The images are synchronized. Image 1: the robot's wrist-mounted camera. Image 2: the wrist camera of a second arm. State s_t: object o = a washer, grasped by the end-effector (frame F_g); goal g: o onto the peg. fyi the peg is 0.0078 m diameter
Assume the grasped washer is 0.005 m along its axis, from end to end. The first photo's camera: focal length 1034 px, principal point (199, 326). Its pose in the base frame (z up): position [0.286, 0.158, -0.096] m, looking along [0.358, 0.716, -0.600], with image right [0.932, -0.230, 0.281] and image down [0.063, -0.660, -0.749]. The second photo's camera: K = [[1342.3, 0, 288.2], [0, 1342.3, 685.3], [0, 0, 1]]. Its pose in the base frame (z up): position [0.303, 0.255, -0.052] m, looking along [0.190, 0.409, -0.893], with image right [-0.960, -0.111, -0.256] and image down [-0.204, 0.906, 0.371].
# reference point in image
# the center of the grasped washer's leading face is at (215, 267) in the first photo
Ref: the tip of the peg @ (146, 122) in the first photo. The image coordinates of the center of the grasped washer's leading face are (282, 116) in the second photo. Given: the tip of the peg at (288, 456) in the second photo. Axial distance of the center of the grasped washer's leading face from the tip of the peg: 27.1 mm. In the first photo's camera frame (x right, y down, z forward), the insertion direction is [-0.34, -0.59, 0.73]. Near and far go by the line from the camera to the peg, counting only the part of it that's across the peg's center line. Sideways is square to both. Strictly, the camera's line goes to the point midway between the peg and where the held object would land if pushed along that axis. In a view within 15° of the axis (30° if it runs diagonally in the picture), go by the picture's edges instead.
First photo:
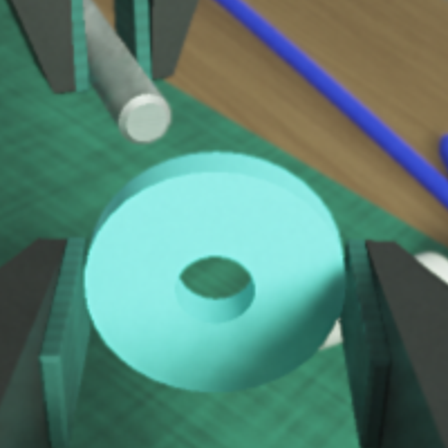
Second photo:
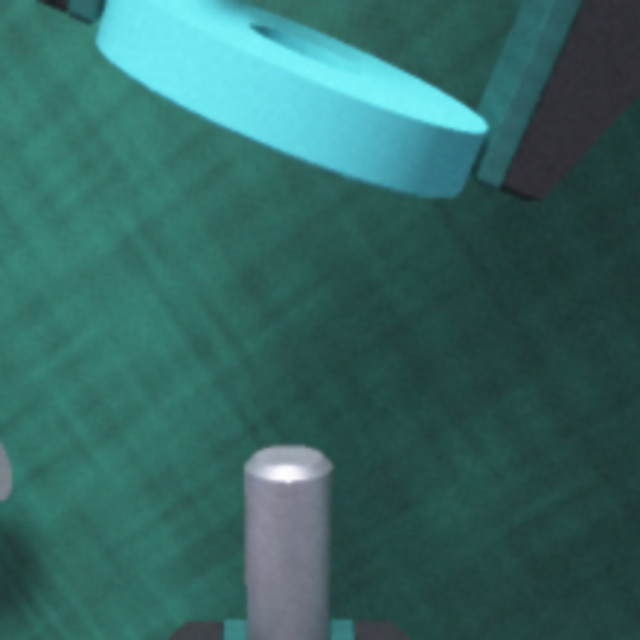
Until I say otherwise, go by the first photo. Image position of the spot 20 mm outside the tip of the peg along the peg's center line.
(193, 191)
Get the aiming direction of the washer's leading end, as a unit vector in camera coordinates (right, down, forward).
[0.02, -0.57, 0.82]
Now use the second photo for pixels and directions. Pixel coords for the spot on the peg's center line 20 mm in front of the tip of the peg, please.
(288, 219)
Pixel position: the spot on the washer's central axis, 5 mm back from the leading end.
(304, 54)
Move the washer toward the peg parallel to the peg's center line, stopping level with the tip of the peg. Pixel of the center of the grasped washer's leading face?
(283, 431)
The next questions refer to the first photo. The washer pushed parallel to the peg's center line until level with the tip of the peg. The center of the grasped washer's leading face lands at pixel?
(151, 166)
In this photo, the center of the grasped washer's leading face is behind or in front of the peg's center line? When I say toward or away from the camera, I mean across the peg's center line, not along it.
Behind
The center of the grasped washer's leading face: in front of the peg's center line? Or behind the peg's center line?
Behind
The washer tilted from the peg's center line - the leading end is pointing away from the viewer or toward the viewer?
Away
